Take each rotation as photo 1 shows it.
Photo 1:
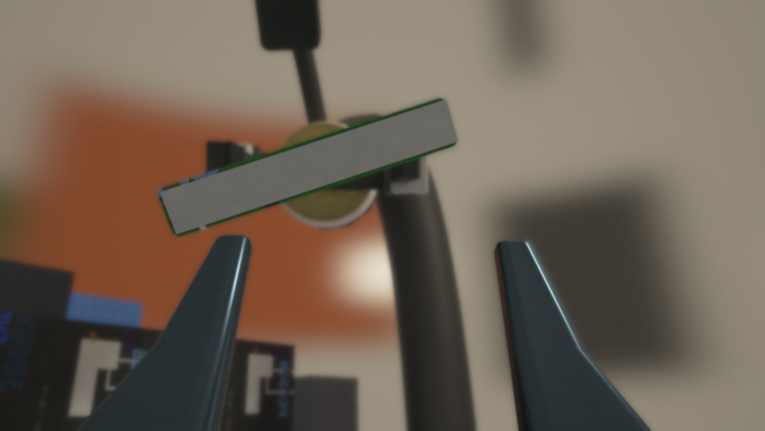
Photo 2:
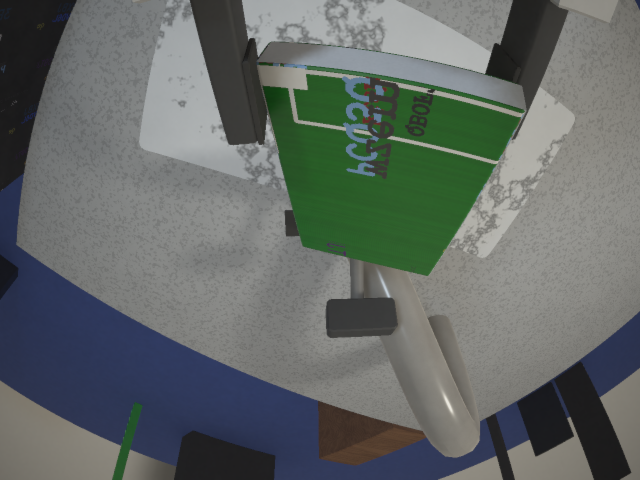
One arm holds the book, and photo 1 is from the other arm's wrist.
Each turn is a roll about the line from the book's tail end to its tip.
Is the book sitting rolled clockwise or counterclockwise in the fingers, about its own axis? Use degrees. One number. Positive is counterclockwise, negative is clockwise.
19.0
